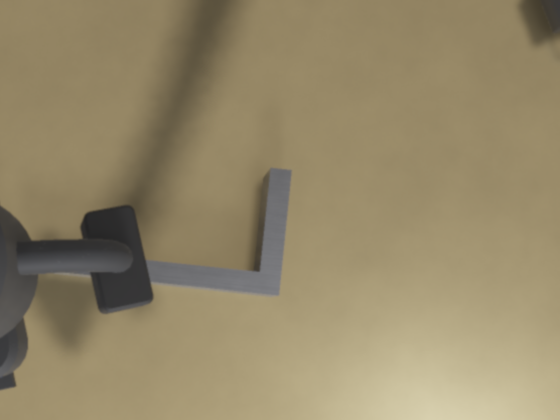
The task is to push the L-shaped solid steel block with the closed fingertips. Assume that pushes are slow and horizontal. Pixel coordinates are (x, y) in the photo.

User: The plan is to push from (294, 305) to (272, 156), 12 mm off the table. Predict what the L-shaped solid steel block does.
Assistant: It slides, and turns counterclockwise by about 10° (seen from above).
